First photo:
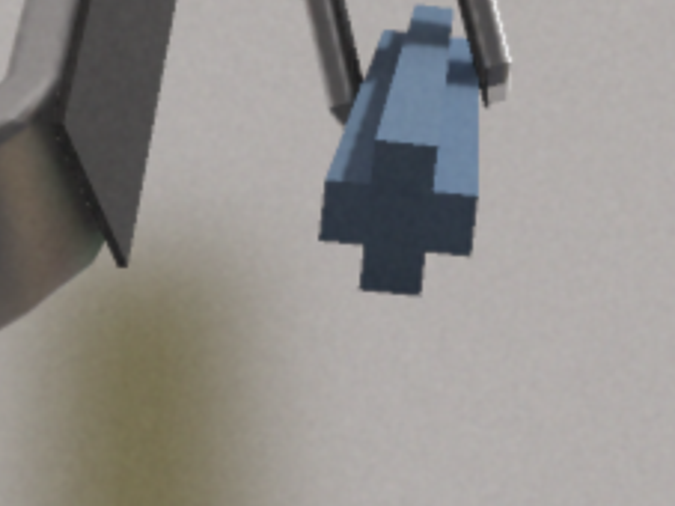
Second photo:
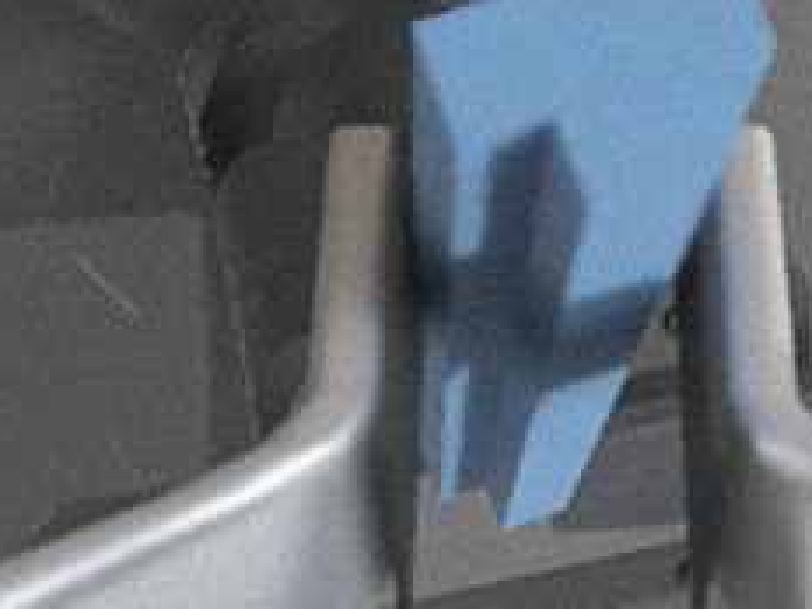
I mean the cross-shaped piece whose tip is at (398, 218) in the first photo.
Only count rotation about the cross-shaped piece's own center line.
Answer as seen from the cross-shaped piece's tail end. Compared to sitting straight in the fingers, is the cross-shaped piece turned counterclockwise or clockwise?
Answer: counterclockwise
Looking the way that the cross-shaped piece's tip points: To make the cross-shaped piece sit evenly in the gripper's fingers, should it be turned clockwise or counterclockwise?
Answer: clockwise
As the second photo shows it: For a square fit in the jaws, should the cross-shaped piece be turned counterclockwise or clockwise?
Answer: clockwise
